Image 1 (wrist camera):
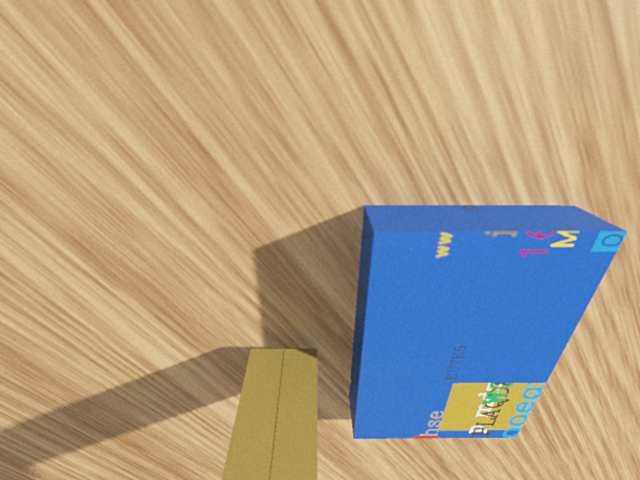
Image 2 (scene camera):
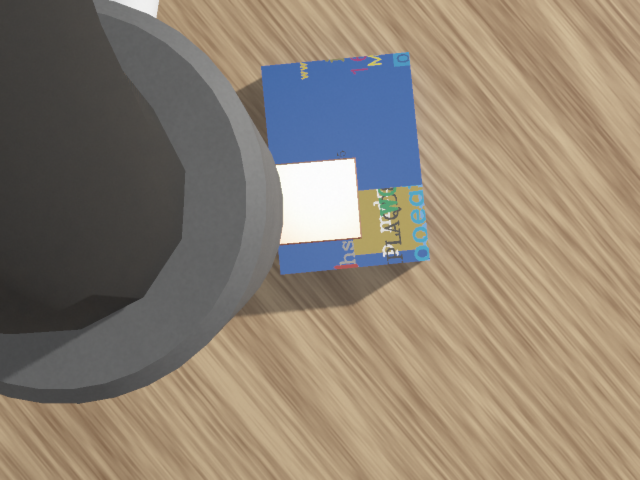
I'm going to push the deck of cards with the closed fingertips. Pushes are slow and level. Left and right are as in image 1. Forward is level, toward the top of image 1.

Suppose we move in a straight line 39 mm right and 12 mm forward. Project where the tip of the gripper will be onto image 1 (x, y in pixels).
(397, 336)

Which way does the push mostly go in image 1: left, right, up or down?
right

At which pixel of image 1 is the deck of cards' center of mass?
(450, 336)

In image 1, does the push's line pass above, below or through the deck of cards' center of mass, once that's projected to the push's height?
Through it

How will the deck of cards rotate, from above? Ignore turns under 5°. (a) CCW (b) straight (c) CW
b
